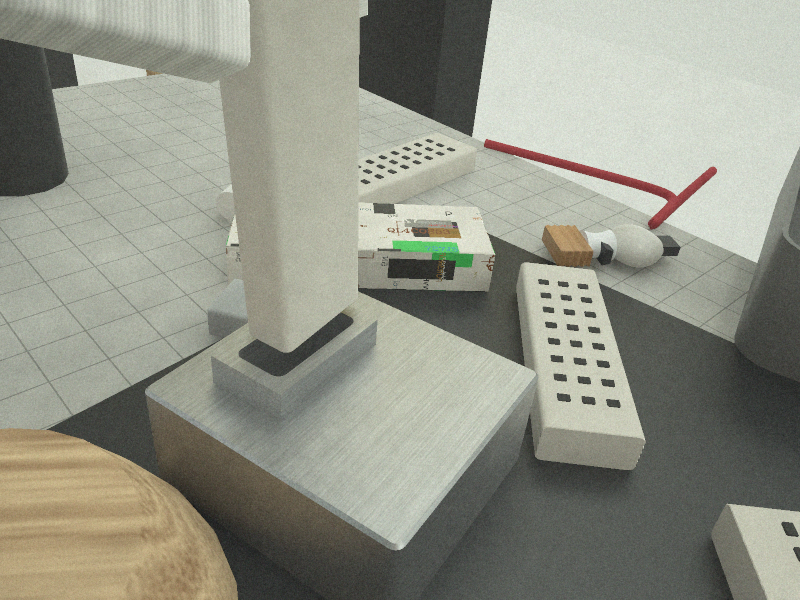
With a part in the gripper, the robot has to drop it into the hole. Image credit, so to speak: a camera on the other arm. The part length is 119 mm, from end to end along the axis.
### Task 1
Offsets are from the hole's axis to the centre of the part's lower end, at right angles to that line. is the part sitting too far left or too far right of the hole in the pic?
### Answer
too far right
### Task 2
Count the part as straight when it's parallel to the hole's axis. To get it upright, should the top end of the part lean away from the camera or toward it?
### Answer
away
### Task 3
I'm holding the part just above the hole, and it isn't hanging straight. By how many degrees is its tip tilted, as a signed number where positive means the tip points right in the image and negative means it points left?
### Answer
3°
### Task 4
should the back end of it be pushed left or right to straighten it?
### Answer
right
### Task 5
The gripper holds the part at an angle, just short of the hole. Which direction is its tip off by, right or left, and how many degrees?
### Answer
Right, 3 degrees
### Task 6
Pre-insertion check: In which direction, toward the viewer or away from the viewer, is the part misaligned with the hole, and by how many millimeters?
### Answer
Away from the viewer, 8 mm
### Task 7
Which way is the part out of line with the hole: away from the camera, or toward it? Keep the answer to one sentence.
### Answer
It is out of line away from the camera.
